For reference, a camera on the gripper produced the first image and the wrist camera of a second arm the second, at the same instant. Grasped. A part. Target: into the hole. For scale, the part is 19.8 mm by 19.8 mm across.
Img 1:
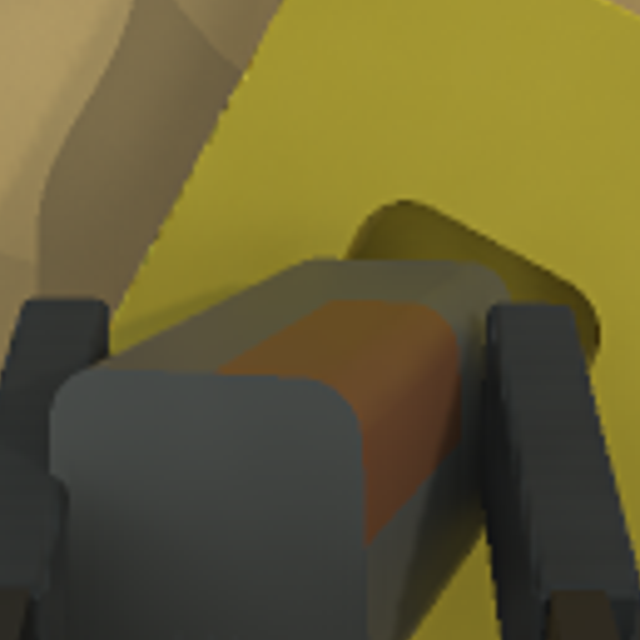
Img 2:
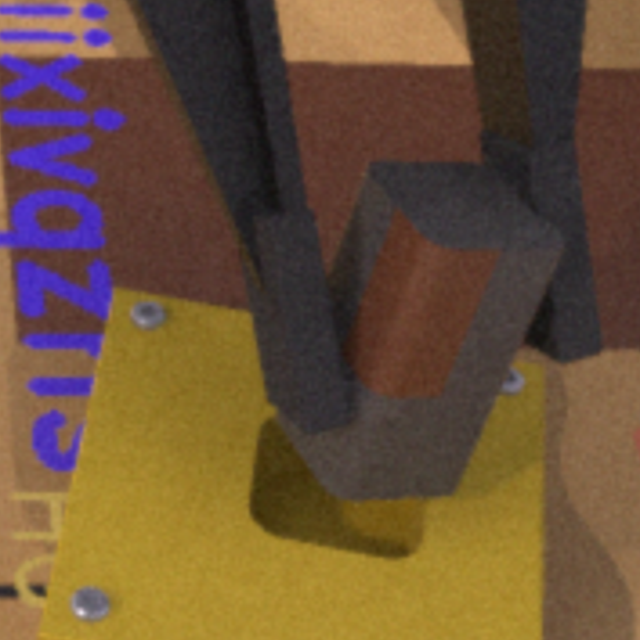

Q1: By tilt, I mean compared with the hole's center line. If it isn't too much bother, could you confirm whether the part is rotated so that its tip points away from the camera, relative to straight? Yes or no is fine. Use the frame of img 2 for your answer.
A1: No
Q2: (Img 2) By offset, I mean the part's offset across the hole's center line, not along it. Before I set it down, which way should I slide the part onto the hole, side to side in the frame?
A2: Left
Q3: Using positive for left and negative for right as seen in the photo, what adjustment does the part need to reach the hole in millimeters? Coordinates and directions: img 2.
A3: +2 mm
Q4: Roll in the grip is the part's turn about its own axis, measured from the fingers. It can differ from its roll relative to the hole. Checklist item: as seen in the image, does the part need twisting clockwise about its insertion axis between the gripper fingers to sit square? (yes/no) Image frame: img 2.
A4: Yes
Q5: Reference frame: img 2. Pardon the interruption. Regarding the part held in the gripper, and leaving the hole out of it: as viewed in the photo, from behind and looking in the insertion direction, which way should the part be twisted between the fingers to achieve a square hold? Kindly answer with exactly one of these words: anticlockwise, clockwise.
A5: clockwise
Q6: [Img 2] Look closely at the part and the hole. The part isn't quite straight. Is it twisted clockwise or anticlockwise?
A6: anticlockwise
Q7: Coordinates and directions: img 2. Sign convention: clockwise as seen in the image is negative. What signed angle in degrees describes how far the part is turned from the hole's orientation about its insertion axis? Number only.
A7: 28
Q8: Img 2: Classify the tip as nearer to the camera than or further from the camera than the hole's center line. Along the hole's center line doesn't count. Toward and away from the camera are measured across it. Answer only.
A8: further
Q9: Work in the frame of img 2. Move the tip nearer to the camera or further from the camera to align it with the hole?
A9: nearer
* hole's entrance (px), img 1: (438, 365)
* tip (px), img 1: (394, 383)
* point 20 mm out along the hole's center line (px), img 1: (417, 395)
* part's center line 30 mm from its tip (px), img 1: (255, 501)
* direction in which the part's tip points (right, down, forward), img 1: [0.29, 0.03, 0.96]
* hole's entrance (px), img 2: (339, 483)
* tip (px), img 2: (365, 449)
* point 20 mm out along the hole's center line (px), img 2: (369, 378)
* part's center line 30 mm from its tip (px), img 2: (442, 259)
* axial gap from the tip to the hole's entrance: 5 mm
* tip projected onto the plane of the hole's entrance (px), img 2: (358, 474)
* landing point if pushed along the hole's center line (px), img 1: (400, 377)
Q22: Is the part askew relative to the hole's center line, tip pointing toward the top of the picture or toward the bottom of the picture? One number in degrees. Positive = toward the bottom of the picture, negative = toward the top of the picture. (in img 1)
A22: -8
